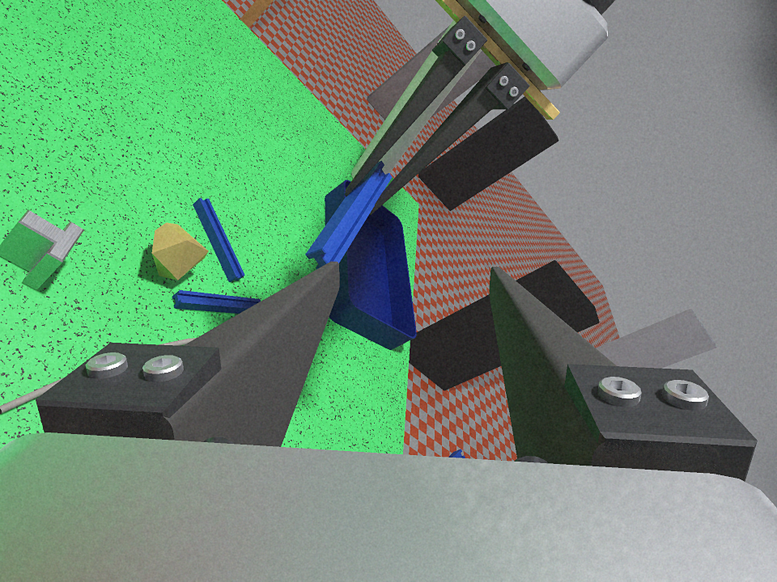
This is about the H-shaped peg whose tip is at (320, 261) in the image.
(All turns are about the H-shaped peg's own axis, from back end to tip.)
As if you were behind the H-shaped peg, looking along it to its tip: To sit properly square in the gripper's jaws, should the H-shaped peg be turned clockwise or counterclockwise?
Clockwise

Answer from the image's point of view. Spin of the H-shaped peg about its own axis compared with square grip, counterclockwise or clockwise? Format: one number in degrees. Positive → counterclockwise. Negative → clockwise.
-17

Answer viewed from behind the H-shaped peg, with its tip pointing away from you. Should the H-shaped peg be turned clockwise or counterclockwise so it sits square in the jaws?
Clockwise

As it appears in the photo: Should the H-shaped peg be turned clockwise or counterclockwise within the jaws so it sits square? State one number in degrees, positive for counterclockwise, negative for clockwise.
17
